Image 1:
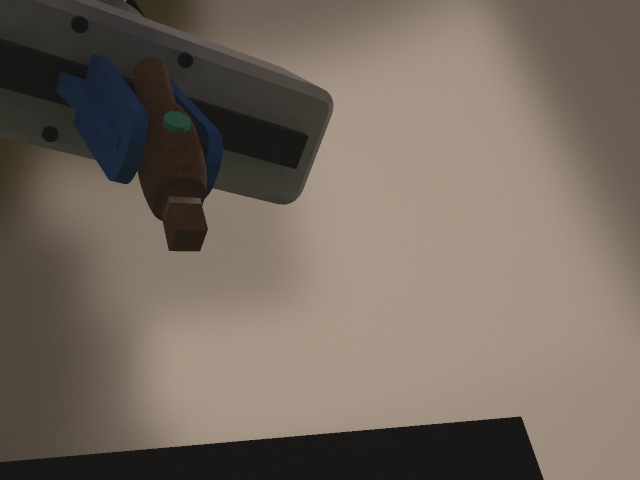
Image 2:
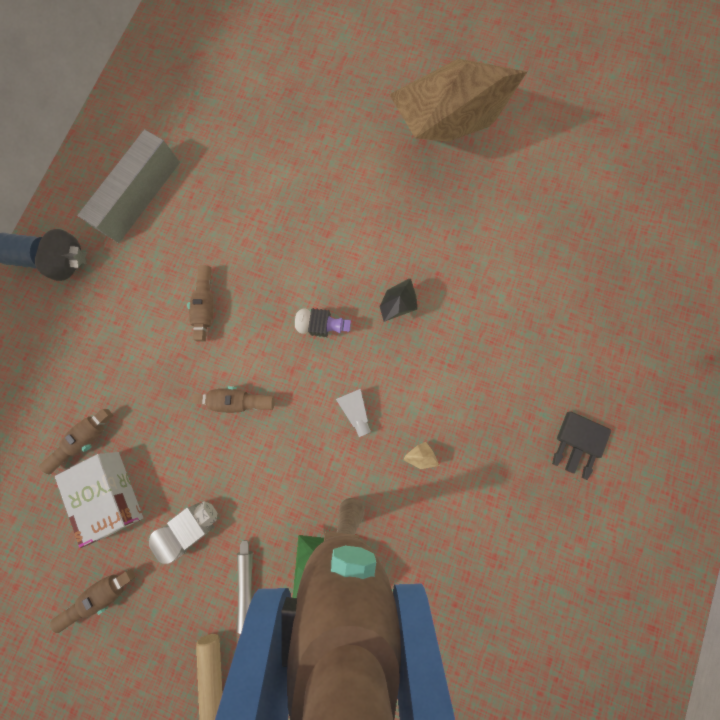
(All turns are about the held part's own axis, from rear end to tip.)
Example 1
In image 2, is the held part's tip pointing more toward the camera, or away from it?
away

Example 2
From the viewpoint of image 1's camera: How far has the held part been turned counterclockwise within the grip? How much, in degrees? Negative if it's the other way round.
10
